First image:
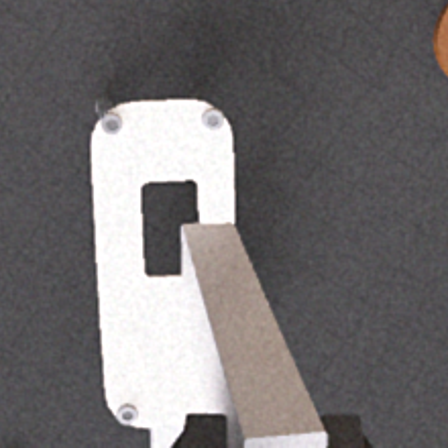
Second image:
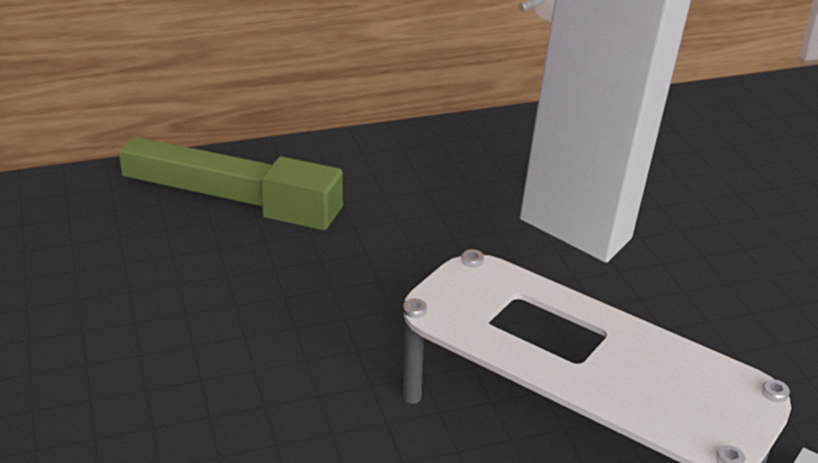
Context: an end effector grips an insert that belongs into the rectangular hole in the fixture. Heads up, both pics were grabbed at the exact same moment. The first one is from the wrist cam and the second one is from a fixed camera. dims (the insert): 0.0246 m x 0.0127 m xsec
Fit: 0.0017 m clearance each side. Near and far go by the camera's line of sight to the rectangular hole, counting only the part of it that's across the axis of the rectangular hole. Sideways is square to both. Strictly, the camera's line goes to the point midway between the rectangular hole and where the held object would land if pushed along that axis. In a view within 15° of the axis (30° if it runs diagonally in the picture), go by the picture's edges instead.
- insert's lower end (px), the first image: (207, 268)
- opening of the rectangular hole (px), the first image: (171, 229)
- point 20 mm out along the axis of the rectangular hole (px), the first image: (182, 251)
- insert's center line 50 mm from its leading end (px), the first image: (239, 365)
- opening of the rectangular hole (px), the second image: (547, 327)
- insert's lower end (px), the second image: (575, 227)
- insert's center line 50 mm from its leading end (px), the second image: (611, 48)
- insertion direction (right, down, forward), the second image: [-0.02, 0.81, 0.58]
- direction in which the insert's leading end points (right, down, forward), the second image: [-0.06, 0.75, 0.65]
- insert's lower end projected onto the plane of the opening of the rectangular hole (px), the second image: (563, 320)
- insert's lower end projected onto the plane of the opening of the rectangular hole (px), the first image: (189, 235)
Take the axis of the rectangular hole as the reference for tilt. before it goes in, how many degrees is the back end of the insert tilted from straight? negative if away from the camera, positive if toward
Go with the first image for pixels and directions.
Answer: -3°
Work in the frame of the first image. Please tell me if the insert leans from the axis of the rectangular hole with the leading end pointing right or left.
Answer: right
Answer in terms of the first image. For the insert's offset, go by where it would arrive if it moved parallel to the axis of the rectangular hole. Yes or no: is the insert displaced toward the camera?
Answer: No
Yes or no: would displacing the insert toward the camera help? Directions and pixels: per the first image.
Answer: Yes
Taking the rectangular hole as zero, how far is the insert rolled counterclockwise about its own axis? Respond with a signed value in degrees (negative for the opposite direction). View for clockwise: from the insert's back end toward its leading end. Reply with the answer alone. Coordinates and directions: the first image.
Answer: -1
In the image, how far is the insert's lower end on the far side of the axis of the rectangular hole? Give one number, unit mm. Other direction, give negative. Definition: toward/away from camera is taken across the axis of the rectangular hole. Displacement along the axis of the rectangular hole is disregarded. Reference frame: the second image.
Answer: 3.5
